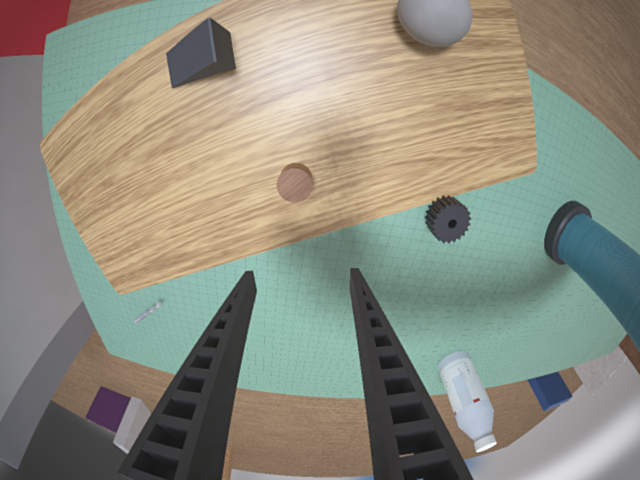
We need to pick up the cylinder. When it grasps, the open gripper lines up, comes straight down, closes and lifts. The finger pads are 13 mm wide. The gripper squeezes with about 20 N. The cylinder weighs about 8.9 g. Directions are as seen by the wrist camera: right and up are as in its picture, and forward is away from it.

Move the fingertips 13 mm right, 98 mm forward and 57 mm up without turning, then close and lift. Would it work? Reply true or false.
false

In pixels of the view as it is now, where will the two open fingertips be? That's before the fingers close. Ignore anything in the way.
(296, 199) and (352, 197)
